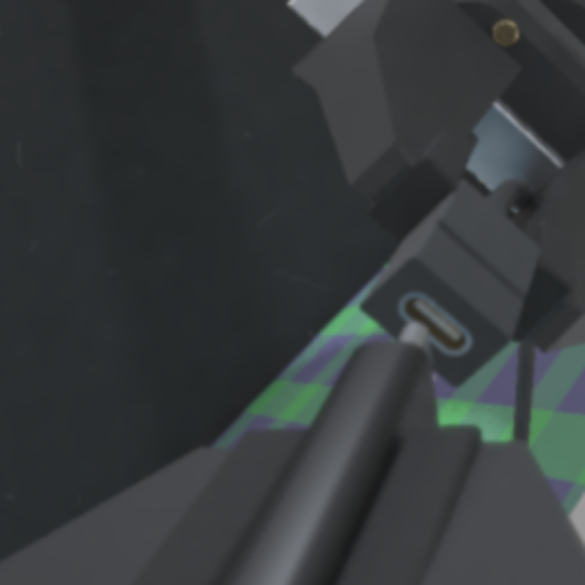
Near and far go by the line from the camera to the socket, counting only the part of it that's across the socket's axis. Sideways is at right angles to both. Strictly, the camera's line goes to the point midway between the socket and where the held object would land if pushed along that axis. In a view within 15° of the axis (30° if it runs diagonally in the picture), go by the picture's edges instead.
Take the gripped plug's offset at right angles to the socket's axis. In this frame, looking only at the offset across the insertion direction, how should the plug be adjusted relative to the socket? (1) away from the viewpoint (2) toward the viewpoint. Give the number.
1

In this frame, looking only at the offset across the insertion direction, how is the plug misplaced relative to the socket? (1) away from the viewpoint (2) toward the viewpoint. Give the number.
2

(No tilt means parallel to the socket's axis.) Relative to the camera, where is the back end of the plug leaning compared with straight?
Away from the camera

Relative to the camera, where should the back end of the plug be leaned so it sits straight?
Toward the camera

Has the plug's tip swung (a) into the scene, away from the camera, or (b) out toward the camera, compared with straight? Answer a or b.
b

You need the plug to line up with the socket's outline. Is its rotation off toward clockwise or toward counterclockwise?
It's off toward clockwise.

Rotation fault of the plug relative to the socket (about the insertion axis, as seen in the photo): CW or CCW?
CW

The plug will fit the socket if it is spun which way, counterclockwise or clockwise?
counterclockwise
